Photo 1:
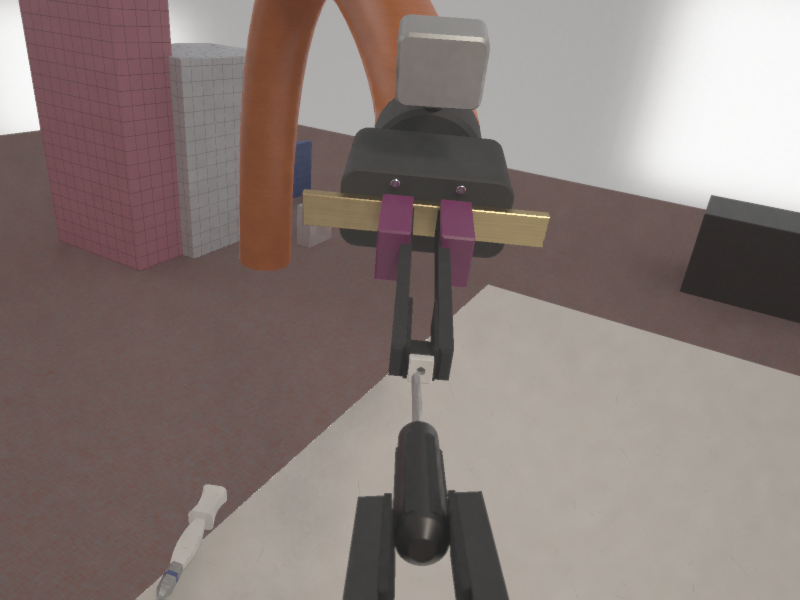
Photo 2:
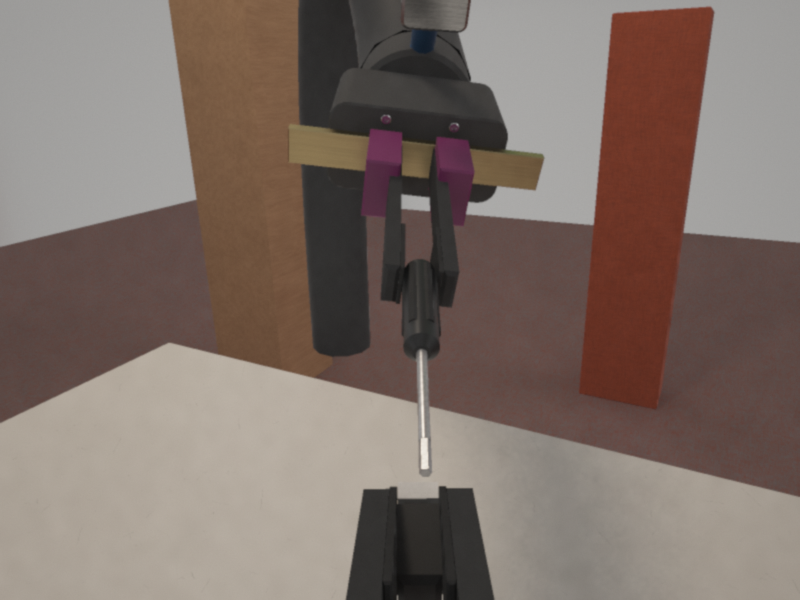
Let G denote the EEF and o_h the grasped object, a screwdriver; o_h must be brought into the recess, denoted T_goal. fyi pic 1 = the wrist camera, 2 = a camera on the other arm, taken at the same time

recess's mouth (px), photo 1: (420, 371)
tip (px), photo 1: (415, 376)
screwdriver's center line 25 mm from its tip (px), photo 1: (416, 405)
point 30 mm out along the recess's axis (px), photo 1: (422, 404)
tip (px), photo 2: (425, 473)
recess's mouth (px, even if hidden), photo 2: (418, 494)
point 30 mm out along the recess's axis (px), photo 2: (416, 403)
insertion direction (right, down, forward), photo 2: [-0.01, 0.54, -0.84]
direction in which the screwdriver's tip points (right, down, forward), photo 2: [-0.01, 0.54, -0.84]
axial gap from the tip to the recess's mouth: 6 mm
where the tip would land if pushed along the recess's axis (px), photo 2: (426, 494)
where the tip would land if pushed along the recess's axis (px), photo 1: (415, 370)
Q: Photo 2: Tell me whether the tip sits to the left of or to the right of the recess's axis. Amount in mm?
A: 2 mm right
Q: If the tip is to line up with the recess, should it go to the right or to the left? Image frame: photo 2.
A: left
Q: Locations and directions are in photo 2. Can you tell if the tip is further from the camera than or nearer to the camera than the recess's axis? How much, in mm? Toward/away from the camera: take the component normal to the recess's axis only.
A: 0 mm
